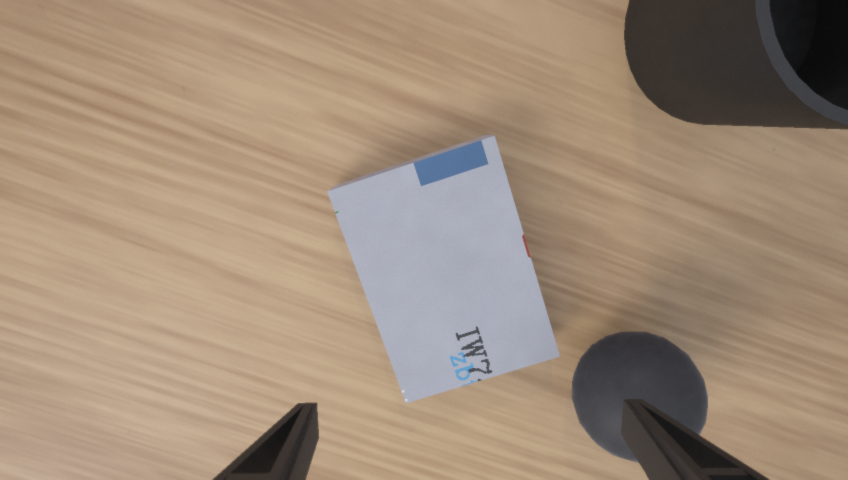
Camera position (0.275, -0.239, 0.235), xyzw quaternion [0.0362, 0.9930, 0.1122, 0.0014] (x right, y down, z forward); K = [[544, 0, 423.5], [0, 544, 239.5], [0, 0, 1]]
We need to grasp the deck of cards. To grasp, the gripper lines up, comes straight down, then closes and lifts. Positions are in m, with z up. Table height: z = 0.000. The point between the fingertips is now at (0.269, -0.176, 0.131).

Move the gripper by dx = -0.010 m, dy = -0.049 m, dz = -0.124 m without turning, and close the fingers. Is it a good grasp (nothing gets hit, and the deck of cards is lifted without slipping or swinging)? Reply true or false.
false

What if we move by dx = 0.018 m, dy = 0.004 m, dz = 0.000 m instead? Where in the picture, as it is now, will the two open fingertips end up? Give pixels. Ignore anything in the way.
(235, 441) and (536, 438)

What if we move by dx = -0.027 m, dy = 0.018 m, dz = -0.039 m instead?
(445, 394) and (668, 392)
